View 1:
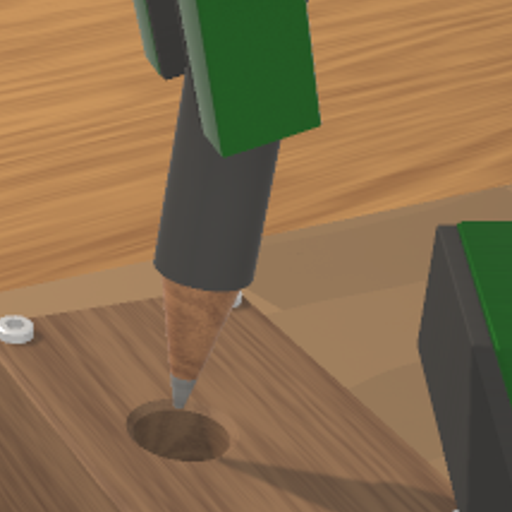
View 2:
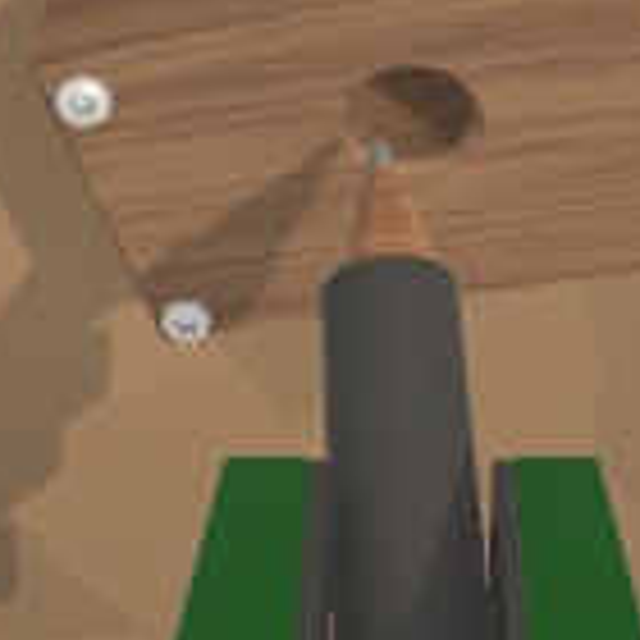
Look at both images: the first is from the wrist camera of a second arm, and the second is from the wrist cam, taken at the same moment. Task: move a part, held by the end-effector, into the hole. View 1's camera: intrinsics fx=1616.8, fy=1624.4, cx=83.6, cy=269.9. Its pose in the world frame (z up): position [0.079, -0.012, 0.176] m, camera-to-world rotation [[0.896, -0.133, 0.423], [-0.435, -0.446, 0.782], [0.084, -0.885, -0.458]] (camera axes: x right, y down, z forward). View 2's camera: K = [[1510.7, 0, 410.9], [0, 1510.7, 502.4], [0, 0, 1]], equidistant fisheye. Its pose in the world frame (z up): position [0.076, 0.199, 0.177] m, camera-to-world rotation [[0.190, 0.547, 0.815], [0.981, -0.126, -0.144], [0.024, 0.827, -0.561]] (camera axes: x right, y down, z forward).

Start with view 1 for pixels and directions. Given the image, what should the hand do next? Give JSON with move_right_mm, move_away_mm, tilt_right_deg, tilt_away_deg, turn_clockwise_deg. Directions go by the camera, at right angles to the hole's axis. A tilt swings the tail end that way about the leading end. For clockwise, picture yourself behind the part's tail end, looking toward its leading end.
{"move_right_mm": 1.1, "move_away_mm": 4.7, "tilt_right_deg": -3, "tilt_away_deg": -3, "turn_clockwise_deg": 0}

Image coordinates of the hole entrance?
(182, 429)

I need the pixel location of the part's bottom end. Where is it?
(178, 406)

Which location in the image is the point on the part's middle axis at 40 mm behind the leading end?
(221, 173)

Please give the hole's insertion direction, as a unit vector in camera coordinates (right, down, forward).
[-0.08, 0.89, 0.46]

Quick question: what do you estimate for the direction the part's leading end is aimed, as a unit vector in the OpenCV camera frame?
[-0.14, 0.90, 0.41]

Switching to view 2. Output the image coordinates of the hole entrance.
(410, 122)

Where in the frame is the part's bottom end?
(379, 144)

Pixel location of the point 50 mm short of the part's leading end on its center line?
(403, 495)

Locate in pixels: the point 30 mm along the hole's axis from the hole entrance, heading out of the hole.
(416, 297)

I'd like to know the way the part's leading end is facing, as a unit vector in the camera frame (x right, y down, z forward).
[-0.06, -0.86, 0.51]

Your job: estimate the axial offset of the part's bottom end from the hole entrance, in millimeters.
7.1 mm

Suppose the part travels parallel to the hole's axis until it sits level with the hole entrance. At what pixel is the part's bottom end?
(378, 106)

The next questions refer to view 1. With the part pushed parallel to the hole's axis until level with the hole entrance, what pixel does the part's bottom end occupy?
(173, 443)

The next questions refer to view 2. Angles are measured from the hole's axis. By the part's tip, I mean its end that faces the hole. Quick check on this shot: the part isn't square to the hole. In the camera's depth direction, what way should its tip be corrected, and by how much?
Away from the camera, 4°

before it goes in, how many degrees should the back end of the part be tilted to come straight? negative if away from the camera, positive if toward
+4°
